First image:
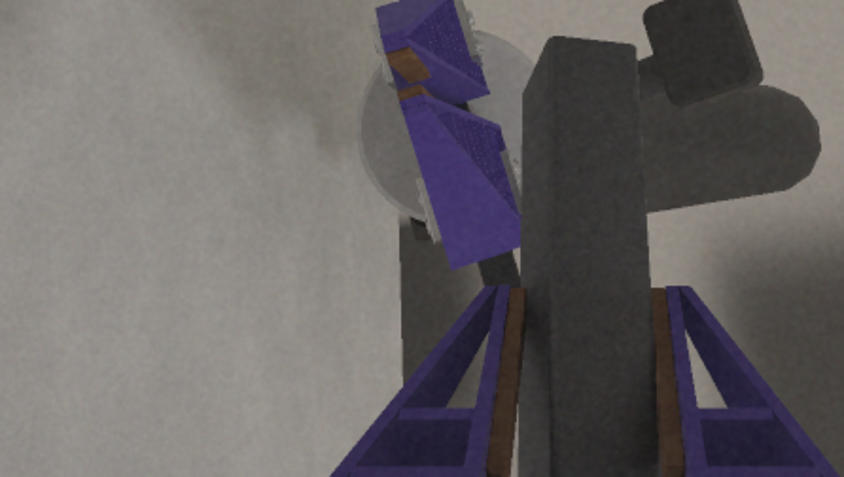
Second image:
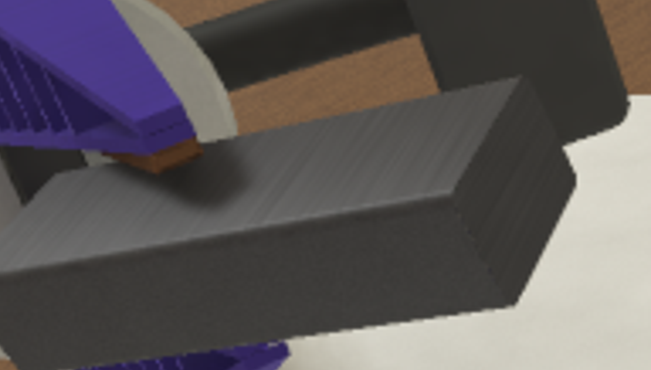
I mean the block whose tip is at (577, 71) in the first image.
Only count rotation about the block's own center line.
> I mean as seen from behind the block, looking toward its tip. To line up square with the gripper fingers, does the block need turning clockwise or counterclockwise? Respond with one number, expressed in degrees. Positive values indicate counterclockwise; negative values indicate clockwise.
15
